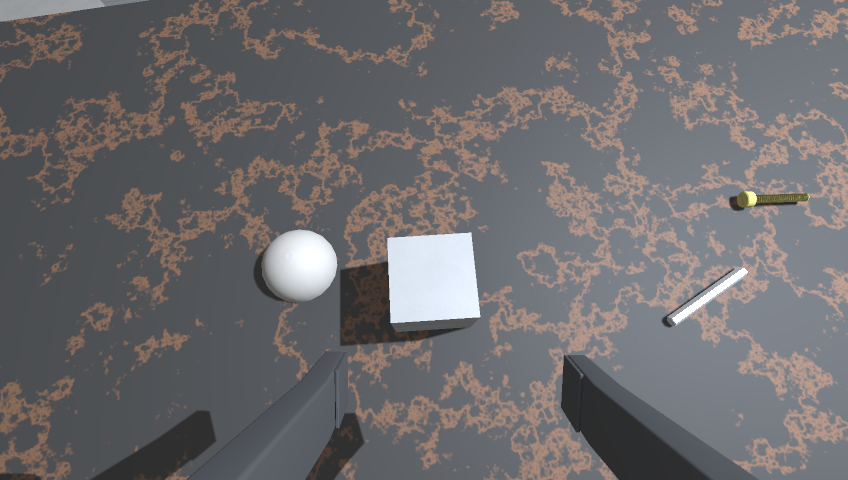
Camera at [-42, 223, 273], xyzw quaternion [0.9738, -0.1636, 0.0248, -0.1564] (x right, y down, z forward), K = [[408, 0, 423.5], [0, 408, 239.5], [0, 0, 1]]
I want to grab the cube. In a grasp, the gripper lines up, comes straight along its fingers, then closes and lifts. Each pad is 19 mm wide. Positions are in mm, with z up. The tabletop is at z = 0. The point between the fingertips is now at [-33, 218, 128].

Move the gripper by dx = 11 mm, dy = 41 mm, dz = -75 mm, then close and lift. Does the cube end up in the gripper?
No
